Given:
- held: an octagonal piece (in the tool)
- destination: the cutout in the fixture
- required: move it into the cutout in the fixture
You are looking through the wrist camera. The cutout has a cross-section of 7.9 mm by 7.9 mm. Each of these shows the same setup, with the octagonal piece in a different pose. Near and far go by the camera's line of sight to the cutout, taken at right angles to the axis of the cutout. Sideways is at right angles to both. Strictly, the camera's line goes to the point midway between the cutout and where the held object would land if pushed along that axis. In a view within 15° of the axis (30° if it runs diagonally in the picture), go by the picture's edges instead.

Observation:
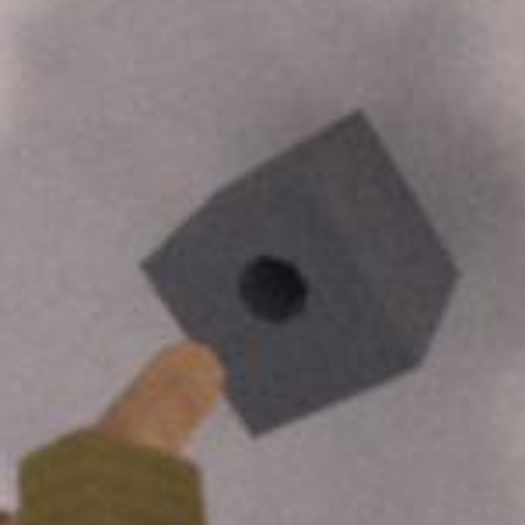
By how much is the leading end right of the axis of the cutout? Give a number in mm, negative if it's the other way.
-1.5
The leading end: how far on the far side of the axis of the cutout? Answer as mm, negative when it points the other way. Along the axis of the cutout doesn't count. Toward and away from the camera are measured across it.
2.7

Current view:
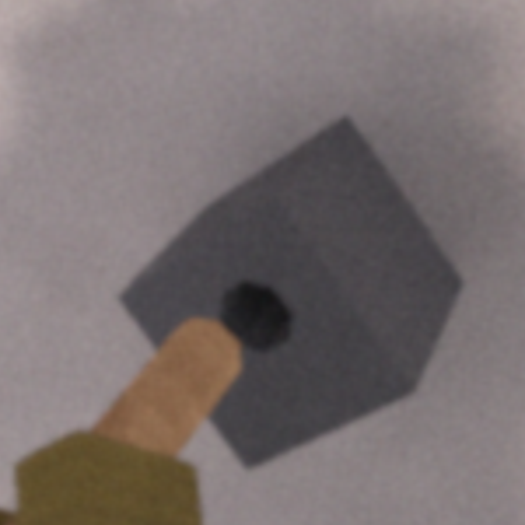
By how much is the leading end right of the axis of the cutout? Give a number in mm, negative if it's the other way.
-1.8
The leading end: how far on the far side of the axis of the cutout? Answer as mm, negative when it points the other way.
-0.4

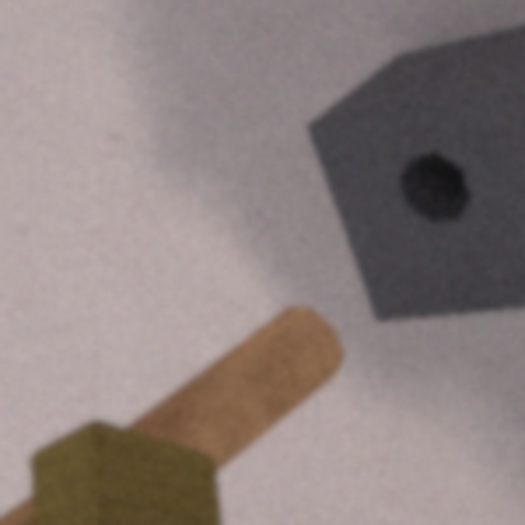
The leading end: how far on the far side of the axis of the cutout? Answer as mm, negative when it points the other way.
2.2

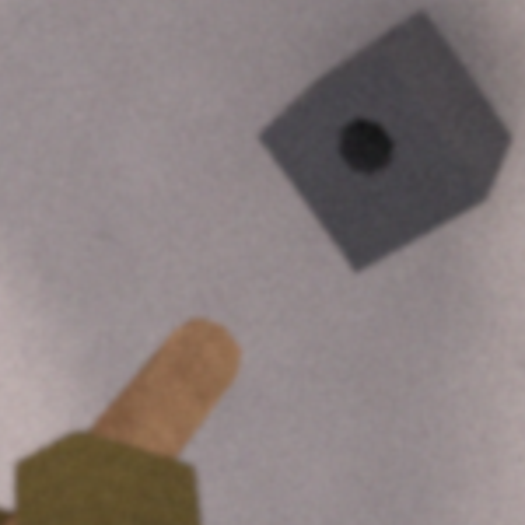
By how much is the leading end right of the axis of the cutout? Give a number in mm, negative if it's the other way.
0.0
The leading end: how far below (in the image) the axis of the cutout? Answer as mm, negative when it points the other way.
0.0

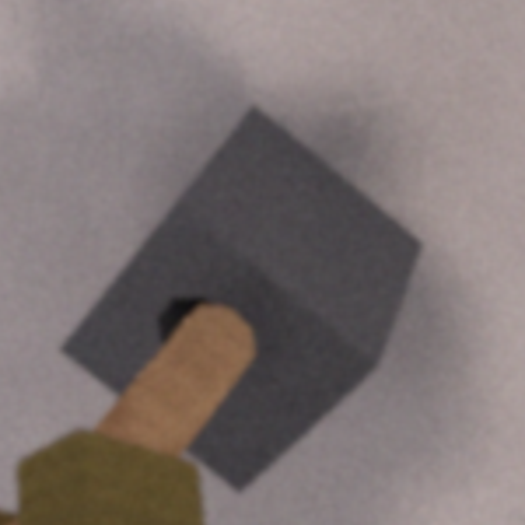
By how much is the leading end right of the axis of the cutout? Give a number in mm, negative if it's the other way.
2.2
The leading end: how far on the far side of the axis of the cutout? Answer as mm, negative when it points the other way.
-2.5

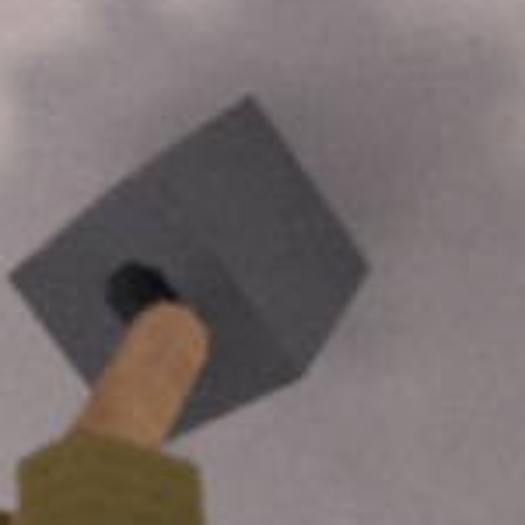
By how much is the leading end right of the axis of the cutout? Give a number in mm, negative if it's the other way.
4.8
